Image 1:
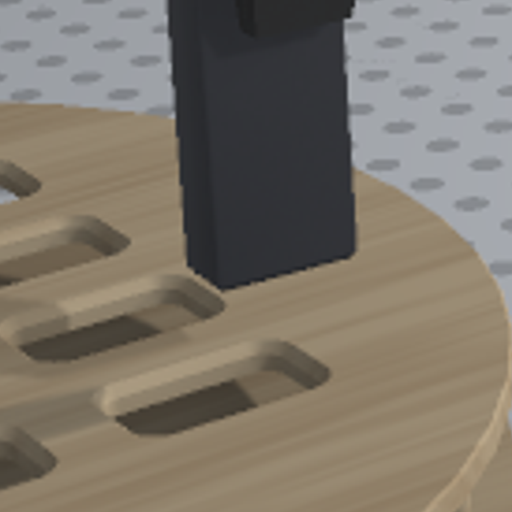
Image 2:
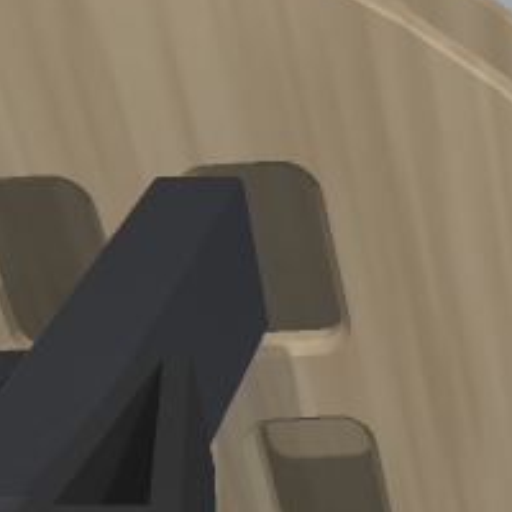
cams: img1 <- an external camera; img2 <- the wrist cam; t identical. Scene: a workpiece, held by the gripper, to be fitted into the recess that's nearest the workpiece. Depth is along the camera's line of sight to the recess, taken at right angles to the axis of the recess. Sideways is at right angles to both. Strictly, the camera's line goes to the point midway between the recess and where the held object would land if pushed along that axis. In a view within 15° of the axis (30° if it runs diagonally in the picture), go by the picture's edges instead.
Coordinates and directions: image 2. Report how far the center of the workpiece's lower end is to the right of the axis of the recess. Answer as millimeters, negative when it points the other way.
-4.9

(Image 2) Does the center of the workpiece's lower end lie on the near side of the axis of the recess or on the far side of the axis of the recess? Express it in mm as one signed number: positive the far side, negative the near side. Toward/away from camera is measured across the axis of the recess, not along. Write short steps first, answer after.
Image 2: leading end at (215, 250), recess at (264, 263)
Image 1: leading end at (273, 266), recess at (212, 386)
Let g be the gap along the axis, d the offset away from image 2's camera, and s the offset to the right in image 2
s ≈ -4.9 mm
In image 2 it looks 0.8 mm out along the axis: 0.55 g + 0.83 d + 0.02 s = 0.8
In image 1 it looks 12.3 mm out along the axis: 0.91 g + 0.07 d - 0.42 s = 12.3
Solving: g = 11.8 mm, d = -6.7 mm
Answer: -6.7
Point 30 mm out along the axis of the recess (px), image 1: (193, 130)
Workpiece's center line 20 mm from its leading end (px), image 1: (261, 95)
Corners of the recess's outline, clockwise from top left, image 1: (93, 394), (270, 339), (329, 377), (150, 436)
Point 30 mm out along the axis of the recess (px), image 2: (181, 431)
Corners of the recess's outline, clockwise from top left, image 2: (179, 177), (305, 169), (344, 343), (226, 350)
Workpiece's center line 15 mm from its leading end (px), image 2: (166, 333)
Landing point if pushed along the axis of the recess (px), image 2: (246, 194)
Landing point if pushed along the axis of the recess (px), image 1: (279, 364)
